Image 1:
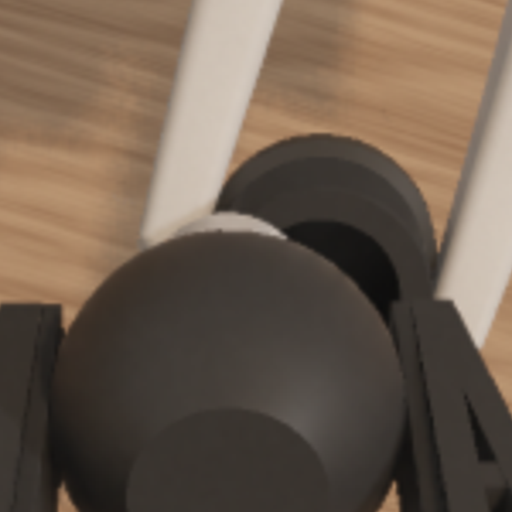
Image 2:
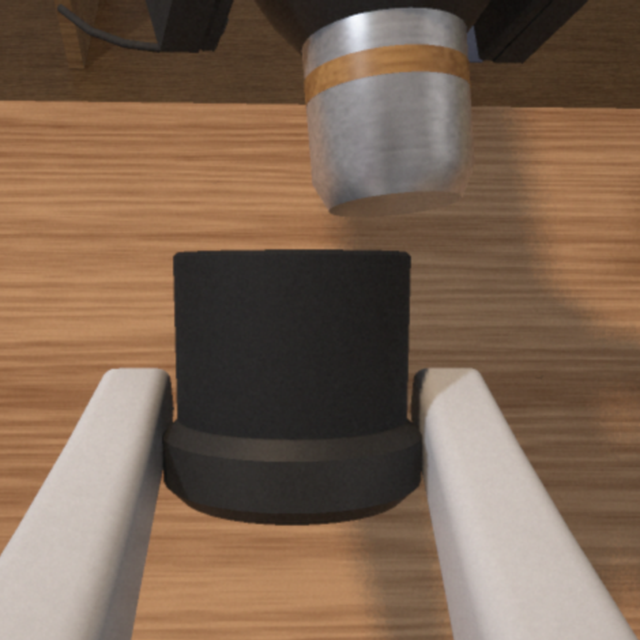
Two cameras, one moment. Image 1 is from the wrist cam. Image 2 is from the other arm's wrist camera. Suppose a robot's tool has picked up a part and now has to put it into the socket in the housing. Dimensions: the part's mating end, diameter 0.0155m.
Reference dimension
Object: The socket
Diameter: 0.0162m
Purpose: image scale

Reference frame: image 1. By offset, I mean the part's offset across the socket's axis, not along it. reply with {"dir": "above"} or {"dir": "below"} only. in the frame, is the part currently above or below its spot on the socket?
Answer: {"dir": "above"}
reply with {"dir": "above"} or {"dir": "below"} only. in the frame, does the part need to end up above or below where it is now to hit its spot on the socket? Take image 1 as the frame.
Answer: {"dir": "below"}
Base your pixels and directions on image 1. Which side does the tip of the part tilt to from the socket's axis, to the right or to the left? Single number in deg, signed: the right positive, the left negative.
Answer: -3
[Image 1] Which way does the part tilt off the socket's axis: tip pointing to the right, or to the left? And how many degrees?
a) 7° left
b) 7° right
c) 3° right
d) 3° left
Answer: d
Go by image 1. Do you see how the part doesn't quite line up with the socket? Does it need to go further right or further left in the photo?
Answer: It needs to go further right.
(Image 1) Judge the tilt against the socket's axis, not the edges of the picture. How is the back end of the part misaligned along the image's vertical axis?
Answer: Tilted down
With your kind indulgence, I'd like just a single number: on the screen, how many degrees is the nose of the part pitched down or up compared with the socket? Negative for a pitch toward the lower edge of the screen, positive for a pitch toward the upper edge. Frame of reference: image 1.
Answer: +6°
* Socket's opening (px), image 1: [321, 297]
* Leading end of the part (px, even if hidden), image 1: [226, 278]
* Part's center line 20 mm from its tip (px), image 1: [227, 358]
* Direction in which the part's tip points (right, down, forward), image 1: [-0.01, -0.35, 0.94]
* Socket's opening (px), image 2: [291, 252]
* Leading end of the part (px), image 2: [394, 205]
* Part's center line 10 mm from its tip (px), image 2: [387, 99]
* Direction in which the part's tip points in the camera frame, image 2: [0.08, 0.99, 0.08]
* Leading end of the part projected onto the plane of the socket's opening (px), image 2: [393, 252]
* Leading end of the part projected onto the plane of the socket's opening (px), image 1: [228, 267]
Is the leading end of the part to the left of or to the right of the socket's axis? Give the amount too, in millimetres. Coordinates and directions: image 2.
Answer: 10 mm right
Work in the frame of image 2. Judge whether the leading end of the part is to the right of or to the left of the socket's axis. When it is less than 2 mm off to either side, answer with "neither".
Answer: Right
